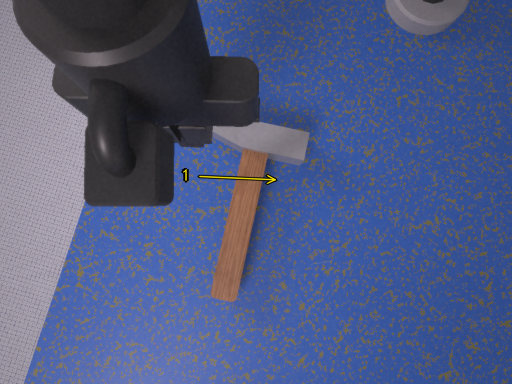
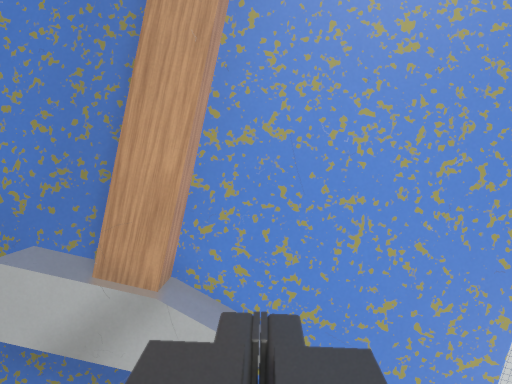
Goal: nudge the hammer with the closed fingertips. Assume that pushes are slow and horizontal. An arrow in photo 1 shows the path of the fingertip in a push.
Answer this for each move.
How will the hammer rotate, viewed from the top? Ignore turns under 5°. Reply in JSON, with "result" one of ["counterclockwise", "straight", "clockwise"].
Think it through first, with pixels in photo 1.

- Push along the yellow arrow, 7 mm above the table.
Center of mass: [260, 147]
Path: [199, 176] to [275, 179]
Looking along the push, its line passes 34 mm right of the center of mass.
Pushing on the right turns it counterclockwise.
Answer: {"result": "counterclockwise"}
